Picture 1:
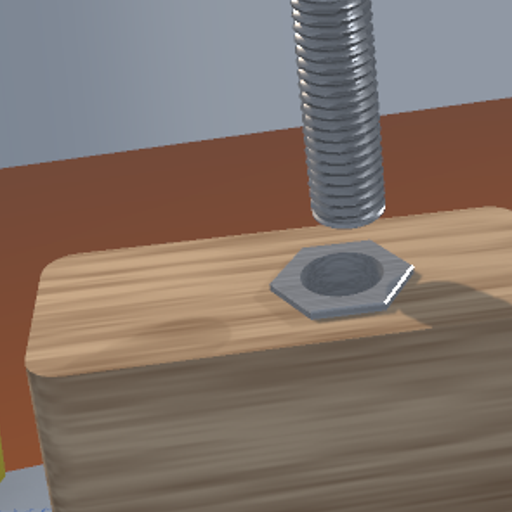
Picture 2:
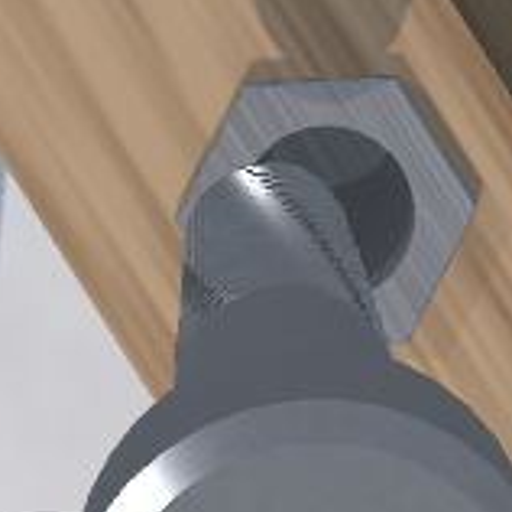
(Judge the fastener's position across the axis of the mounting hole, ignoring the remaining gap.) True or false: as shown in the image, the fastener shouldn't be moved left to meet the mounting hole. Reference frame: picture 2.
True
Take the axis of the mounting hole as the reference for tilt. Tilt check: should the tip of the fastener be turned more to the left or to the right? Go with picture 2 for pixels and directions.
right
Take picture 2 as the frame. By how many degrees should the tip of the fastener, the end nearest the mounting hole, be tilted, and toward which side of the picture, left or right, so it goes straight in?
3° to the right
